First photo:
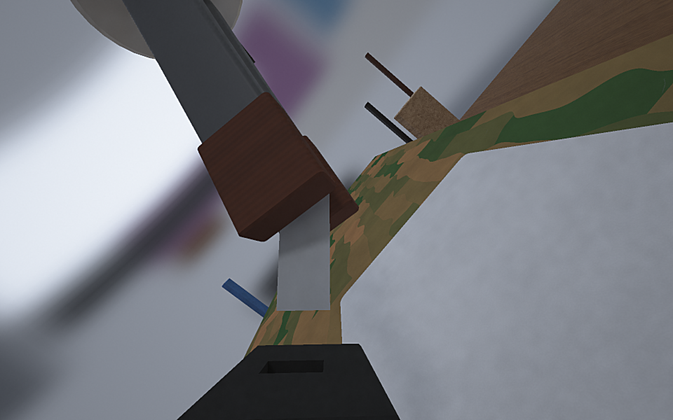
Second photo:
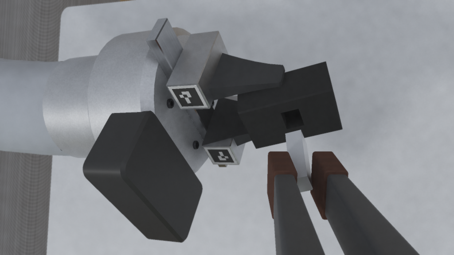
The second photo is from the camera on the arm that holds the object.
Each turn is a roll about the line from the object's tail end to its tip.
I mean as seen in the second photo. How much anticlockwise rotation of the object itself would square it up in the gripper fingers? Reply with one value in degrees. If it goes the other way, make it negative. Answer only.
-22
